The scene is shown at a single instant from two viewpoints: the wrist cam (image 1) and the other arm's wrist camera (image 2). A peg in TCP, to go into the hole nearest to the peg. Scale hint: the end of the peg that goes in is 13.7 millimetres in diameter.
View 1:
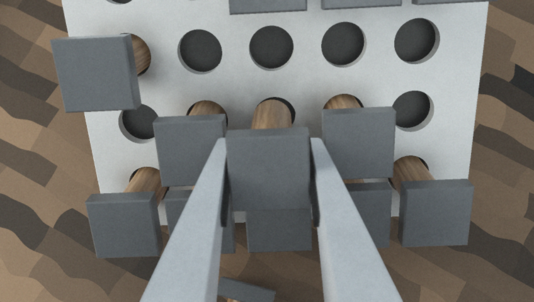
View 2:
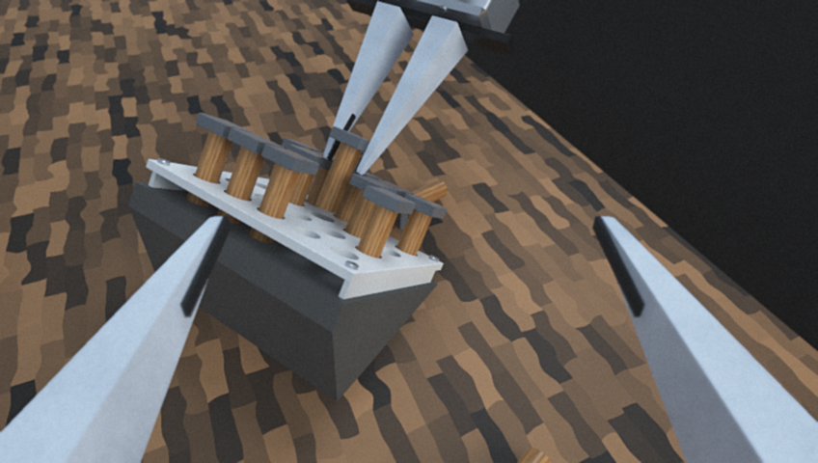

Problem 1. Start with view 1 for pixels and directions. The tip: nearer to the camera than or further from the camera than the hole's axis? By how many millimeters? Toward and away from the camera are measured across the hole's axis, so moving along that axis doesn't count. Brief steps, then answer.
View 1: tip at (272, 118), hole at (274, 117)
View 2: tip at (326, 208), hole at (323, 217)
Let g be the gap along the axis, d the offset away from view 1's camera, and s the offset to the right in view 1
s ≈ -1.0 mm
In view 1 it looks 0.1 mm out along the axis: 0.29 g + 0.96 d + 0.01 s = 0.1
In view 2 it looks 5.8 mm out along the axis: 0.98 g + 0.15 d + 0.11 s = 5.8
Solving: g = 6.3 mm, d = -1.8 mm
Answer: nearer, 1.8 mm
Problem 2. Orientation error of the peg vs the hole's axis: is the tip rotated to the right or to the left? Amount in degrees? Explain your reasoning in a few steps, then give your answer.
Tip at (272, 118)
30 mm back along its center line: (270, 148)
If it were straight, that would be at (271, 148)
The difference has a component of 1.4 px to the left
At about 3.37 px/mm, that's 1.4 / 3.37 = 0.4 mm
Its tail end leans asin(0.4 / 30) = 1° that way, so its tip points to the right
Answer: right, 1 deg
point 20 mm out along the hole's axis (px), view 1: (274, 135)
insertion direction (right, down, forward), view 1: [0.01, -0.36, 0.93]
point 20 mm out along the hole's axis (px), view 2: (334, 187)
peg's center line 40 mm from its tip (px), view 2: (350, 148)
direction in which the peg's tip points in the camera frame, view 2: [-0.39, 0.91, 0.15]
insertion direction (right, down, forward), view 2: [-0.38, 0.91, 0.15]
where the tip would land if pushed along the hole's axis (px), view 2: (322, 217)
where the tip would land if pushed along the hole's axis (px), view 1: (272, 113)
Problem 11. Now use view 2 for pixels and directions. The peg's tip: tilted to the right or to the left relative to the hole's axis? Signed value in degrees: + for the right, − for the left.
-1
